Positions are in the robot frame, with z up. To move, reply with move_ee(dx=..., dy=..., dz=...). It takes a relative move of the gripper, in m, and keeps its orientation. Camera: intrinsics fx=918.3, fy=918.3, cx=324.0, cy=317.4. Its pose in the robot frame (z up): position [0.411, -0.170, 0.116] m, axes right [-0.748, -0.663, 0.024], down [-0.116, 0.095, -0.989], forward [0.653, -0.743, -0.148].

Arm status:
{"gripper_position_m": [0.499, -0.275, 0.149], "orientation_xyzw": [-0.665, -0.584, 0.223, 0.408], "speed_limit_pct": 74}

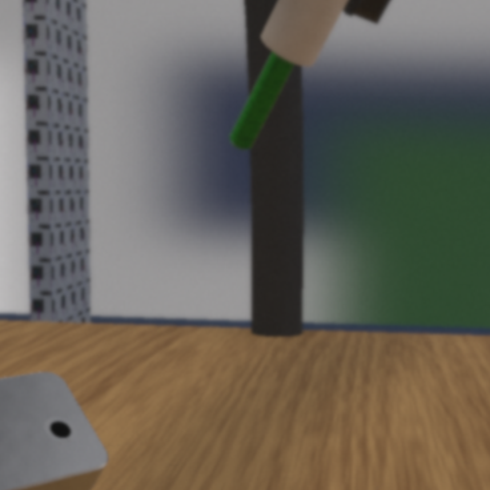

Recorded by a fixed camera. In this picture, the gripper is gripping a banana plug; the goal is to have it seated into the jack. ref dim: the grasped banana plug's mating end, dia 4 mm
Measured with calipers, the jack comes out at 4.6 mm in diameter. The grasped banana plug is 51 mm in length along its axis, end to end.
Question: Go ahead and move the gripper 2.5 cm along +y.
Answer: move_ee(dx=0.000, dy=0.025, dz=0.000)
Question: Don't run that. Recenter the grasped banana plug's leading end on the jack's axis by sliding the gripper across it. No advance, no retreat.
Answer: move_ee(dx=0.004, dy=0.000, dz=0.003)
